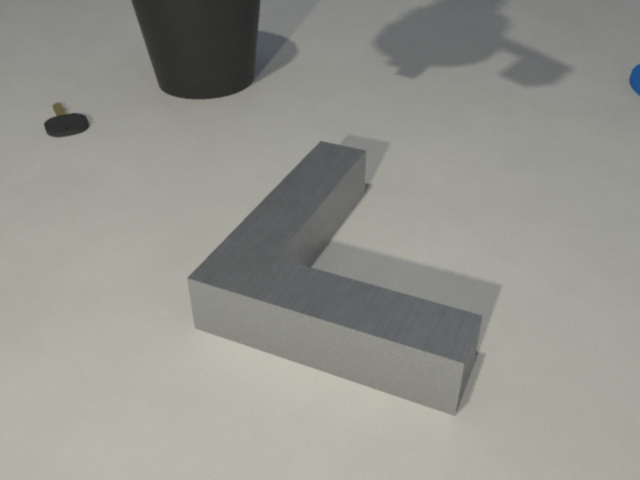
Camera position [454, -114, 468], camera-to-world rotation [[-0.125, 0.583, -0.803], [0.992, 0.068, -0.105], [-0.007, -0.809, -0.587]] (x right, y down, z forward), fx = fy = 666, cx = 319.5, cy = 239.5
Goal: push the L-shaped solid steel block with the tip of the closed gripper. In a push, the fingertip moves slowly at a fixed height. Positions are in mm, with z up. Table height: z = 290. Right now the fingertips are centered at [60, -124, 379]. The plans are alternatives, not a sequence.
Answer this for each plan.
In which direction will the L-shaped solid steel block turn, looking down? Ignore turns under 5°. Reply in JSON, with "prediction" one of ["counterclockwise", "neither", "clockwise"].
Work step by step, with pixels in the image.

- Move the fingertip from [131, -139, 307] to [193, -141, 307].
Center of mass: [314, 266]
Path: [350, 127] to [335, 187]
Looking along the push, its line passes 1 mm left of the center of mass.
That leaves almost no lever to turn it.
Answer: {"prediction": "neither"}

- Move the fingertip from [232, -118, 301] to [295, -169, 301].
Center of mass: [314, 266]
Path: [378, 251] to [221, 350]
Looking along the push, its line passes 10 mm left of the center of mass.
Pushing on the left turns it clockwise.
Answer: {"prediction": "clockwise"}

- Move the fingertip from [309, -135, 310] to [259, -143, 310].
Center of mass: [314, 266]
Path: [313, 371] to [311, 271]
Looking along the push, its line passes 1 mm left of the center of mass.
That leaves almost no lever to turn it.
Answer: {"prediction": "neither"}

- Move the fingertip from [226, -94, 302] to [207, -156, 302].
Center of mass: [314, 266]
Path: [437, 245] to [298, 211]
Looking along the push, its line passes 34 mm right of the center of mass.
Pushing on the right turns it counterclockwise.
Answer: {"prediction": "counterclockwise"}

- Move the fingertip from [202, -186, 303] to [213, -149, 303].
Center of mass: [314, 266]
Path: [235, 198] to [310, 217]
Looking along the push, its line passes 30 mm left of the center of mass.
Pushing on the left turns it clockwise.
Answer: {"prediction": "clockwise"}

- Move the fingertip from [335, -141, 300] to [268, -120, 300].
Center of mass: [314, 266]
Path: [283, 456] to [369, 311]
Looking along the push, its line passes 29 mm right of the center of mass.
Pushing on the right turns it counterclockwise.
Answer: {"prediction": "counterclockwise"}

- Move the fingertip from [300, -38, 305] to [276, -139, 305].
Center of mass: [314, 266]
Path: [620, 387] to [316, 311]
Looking along the push, its line passes 28 mm left of the center of mass.
Pushing on the left turns it clockwise.
Answer: {"prediction": "clockwise"}

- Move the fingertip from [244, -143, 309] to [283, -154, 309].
Center of mass: [314, 266]
Path: [316, 249] to [271, 312]
The line of the push goes through the center of mass.
That leaves almost no lever to turn it.
Answer: {"prediction": "neither"}
